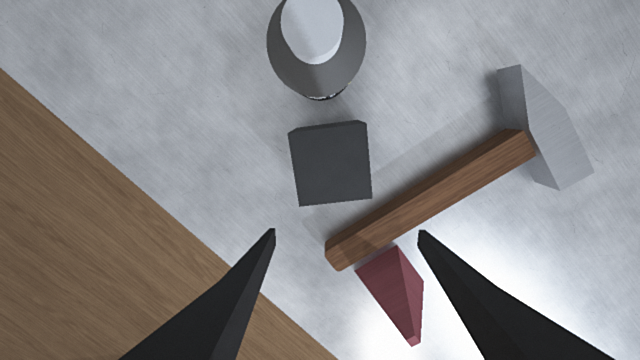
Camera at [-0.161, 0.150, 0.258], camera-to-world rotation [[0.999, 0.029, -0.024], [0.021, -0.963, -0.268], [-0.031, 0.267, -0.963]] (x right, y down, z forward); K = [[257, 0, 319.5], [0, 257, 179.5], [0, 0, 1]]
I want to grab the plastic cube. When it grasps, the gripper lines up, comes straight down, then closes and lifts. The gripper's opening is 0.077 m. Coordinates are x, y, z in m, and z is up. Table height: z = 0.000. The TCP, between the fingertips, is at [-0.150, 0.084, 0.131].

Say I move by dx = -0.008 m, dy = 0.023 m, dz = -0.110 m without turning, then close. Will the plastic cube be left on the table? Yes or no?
No

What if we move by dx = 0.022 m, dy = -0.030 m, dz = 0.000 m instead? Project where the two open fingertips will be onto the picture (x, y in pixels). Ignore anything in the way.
[315, 283] and [450, 286]

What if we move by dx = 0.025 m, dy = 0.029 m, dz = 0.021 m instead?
[321, 199] and [502, 200]
